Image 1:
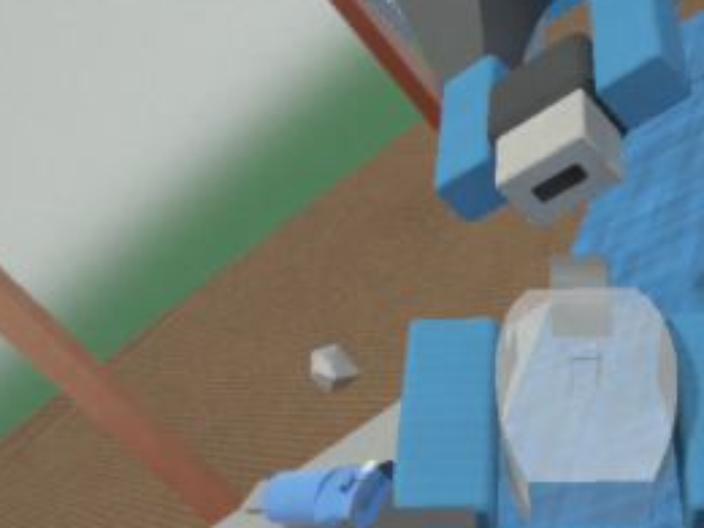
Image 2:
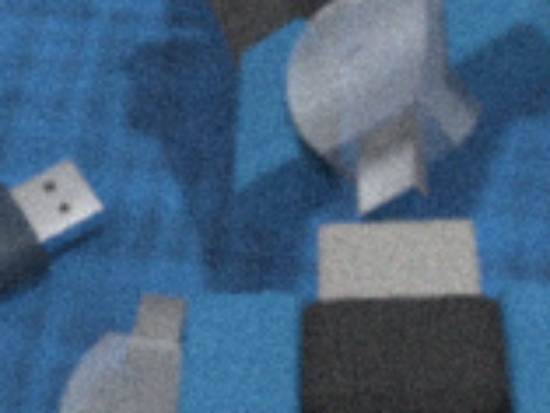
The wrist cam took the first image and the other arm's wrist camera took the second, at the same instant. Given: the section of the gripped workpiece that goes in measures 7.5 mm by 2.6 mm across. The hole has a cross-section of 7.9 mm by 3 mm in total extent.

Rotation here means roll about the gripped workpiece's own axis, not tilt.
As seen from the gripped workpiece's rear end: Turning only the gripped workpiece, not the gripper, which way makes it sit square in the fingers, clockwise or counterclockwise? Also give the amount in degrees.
0 degrees
